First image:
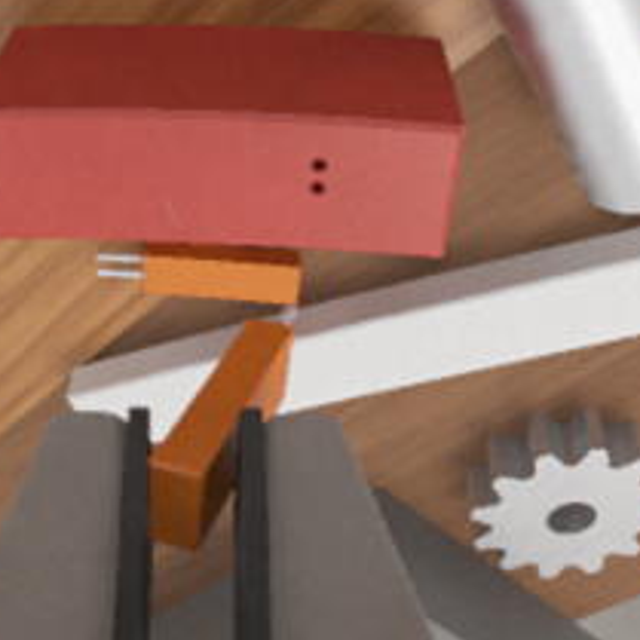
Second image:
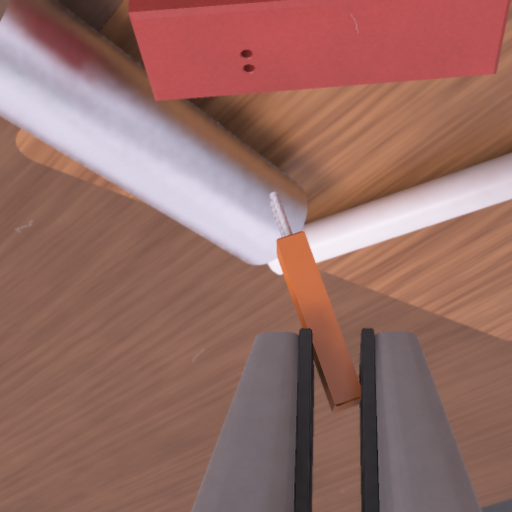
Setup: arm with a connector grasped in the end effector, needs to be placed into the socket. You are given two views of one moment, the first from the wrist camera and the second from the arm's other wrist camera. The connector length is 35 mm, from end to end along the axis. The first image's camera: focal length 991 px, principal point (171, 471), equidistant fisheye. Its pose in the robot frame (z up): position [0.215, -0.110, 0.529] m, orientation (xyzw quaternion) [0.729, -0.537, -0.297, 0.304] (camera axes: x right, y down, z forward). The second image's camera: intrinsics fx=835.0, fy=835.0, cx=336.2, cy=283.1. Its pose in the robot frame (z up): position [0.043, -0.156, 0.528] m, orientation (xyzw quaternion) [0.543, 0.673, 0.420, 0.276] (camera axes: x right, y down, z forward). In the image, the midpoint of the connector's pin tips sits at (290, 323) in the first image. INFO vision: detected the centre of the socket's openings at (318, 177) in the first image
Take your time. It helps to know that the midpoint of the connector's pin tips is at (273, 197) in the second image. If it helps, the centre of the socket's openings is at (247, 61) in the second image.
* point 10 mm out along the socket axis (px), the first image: (318, 221)
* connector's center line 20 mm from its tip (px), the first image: (231, 415)
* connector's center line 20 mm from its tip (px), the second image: (315, 313)
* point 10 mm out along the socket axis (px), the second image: (249, 105)
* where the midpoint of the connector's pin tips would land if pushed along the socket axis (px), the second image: (265, 61)
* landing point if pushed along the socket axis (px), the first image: (293, 174)
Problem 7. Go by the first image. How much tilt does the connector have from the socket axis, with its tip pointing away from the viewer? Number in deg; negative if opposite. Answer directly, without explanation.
16
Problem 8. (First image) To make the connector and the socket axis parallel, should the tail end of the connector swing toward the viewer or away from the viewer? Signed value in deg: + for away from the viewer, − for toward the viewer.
16
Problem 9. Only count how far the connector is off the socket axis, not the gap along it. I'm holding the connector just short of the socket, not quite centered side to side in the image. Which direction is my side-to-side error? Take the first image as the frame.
Leftward.
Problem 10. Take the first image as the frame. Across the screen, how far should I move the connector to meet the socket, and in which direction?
3.1 mm to the right
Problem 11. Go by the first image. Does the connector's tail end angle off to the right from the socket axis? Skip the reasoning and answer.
no
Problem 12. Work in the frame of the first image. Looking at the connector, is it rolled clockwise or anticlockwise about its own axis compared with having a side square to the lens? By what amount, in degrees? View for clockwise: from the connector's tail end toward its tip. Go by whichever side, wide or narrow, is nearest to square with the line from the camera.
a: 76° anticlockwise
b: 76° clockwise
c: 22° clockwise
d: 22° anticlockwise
d
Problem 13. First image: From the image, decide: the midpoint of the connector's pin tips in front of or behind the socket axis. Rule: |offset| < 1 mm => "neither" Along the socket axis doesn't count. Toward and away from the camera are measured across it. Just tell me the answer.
neither
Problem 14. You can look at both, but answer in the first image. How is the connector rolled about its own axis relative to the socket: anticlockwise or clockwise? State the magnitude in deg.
clockwise, 2°
